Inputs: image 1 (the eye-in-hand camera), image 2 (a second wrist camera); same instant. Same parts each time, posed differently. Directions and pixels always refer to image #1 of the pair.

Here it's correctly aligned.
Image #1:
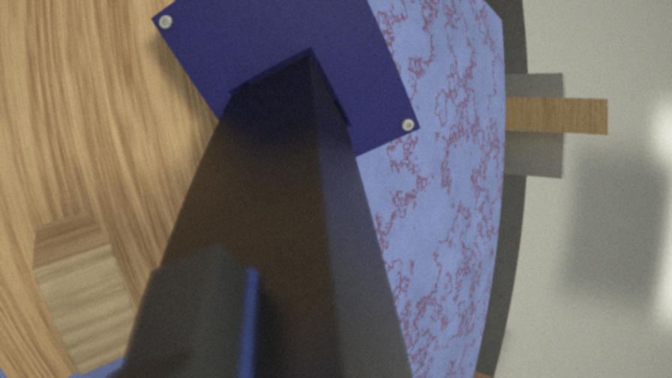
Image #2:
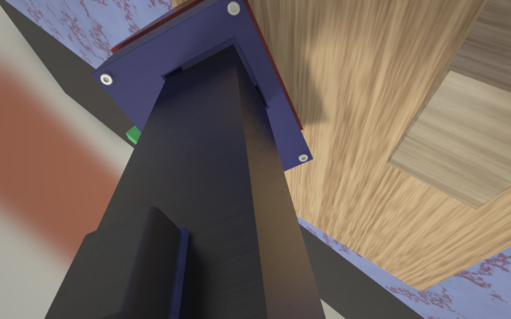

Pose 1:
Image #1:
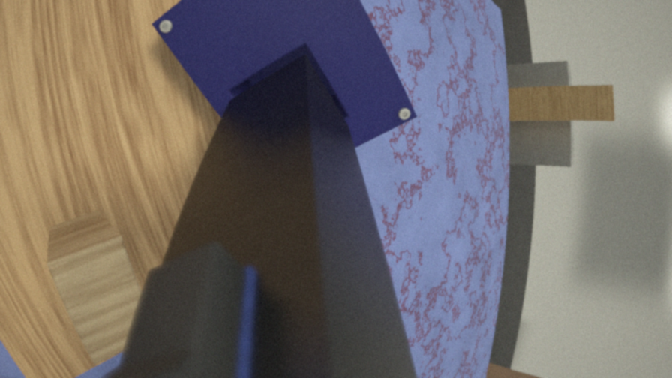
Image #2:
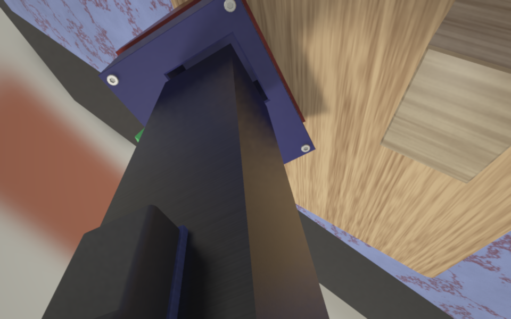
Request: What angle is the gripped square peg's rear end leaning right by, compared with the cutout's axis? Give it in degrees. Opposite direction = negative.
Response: 0
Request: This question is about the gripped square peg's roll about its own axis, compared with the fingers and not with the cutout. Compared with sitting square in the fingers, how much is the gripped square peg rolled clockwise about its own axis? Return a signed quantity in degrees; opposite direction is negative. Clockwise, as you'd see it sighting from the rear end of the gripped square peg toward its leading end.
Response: -3
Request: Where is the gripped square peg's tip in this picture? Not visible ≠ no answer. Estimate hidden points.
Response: (290, 111)
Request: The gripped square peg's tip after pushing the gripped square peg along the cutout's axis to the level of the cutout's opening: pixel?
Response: (290, 103)
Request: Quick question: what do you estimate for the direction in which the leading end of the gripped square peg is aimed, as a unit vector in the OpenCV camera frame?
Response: [-0.09, -0.58, 0.81]

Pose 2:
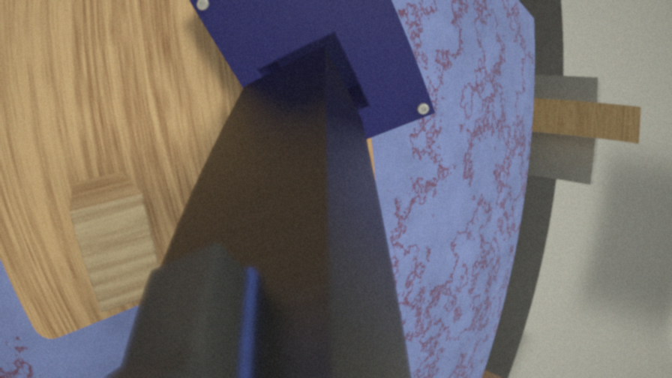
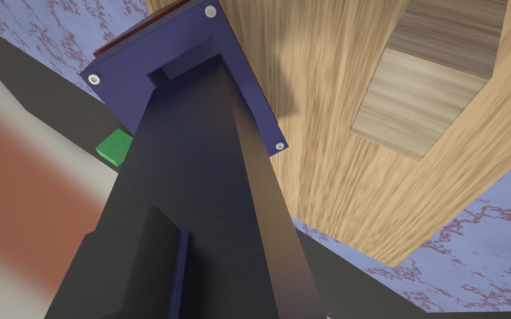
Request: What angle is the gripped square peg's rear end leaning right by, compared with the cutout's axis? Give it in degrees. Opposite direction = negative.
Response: +3
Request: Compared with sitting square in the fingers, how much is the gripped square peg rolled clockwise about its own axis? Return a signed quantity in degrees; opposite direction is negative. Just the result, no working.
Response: 0
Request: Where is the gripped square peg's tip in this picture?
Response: (304, 101)
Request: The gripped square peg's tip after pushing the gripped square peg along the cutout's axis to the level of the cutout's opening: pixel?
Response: (308, 86)
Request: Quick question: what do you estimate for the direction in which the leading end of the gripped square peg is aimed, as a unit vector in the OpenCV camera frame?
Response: [-0.03, -0.61, 0.79]

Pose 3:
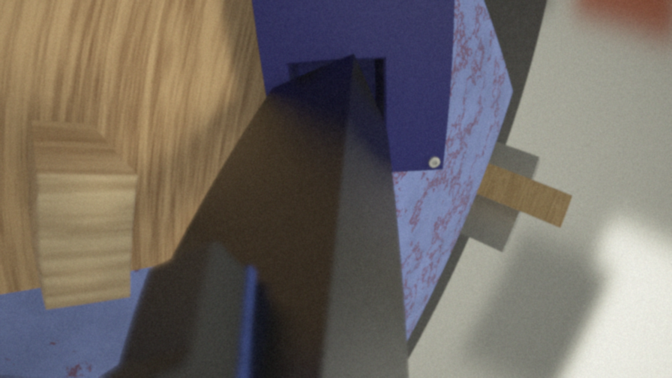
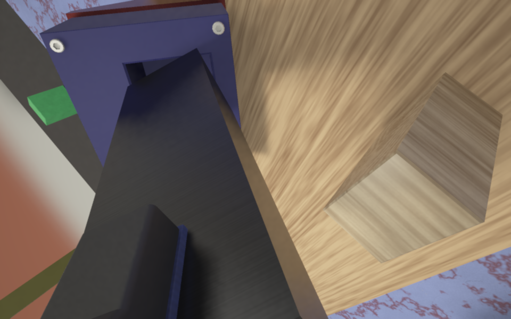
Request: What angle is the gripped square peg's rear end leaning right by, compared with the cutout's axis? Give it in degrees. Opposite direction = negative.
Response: -5
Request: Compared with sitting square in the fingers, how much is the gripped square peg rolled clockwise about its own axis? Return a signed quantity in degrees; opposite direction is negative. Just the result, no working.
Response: +1
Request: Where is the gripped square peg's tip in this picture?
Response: (330, 108)
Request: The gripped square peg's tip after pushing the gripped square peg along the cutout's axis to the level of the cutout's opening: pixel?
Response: (331, 106)
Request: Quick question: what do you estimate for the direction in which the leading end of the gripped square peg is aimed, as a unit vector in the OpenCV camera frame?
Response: [0.07, -0.59, 0.80]
